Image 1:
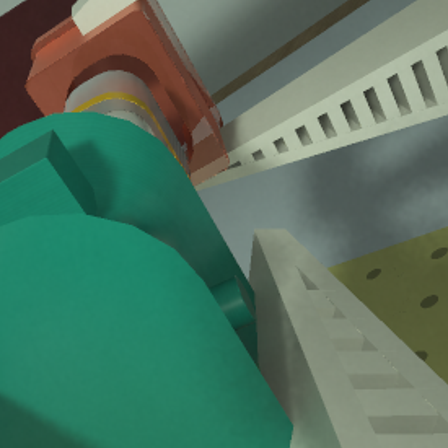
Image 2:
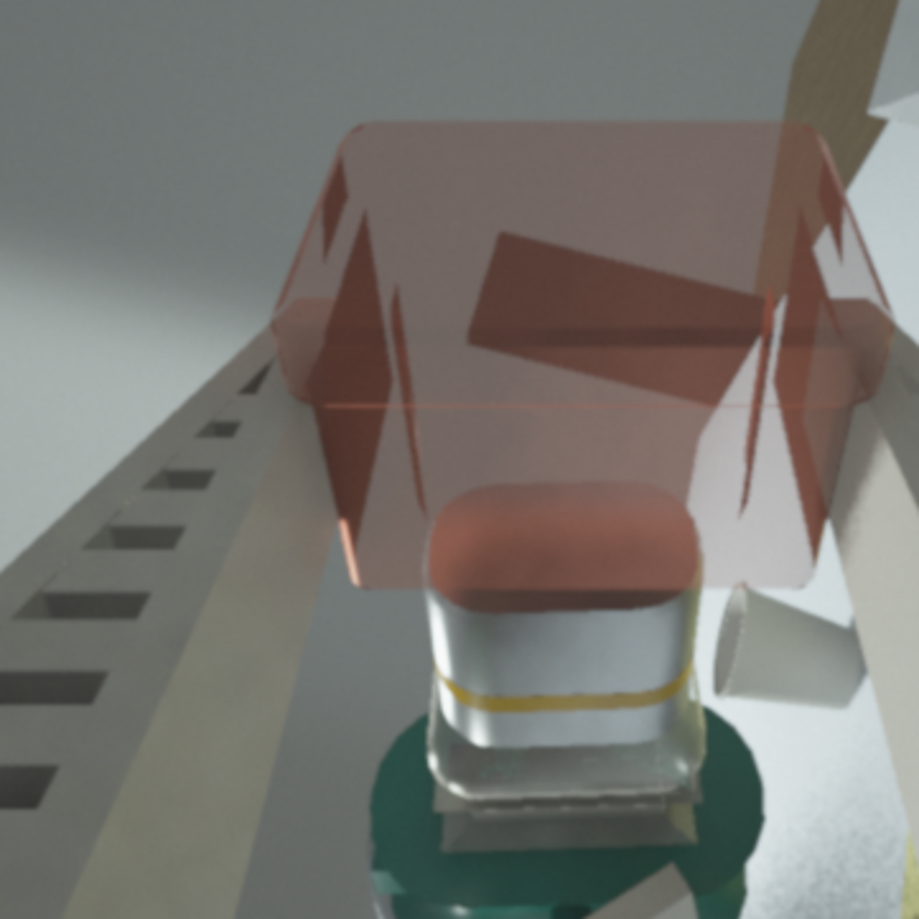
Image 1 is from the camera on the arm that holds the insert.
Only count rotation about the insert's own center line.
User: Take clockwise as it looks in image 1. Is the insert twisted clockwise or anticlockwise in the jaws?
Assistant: anticlockwise

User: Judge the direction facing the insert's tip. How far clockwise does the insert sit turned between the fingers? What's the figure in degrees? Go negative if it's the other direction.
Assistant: +29
